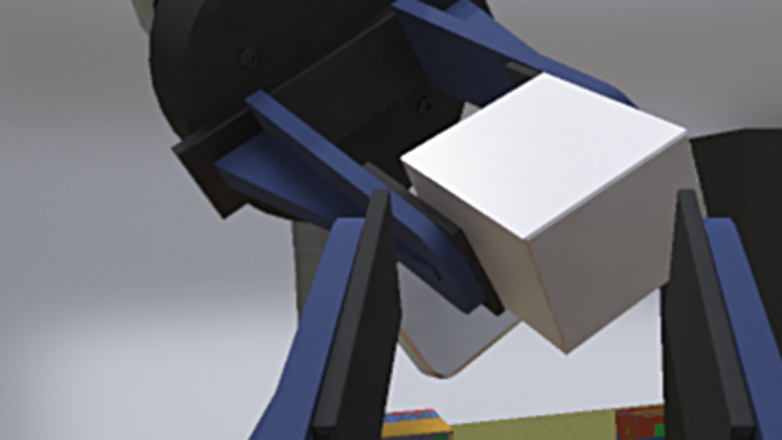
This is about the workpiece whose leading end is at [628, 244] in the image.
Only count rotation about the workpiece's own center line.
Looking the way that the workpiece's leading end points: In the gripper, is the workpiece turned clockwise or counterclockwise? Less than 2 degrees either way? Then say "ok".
Counterclockwise

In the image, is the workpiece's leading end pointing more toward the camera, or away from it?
Toward
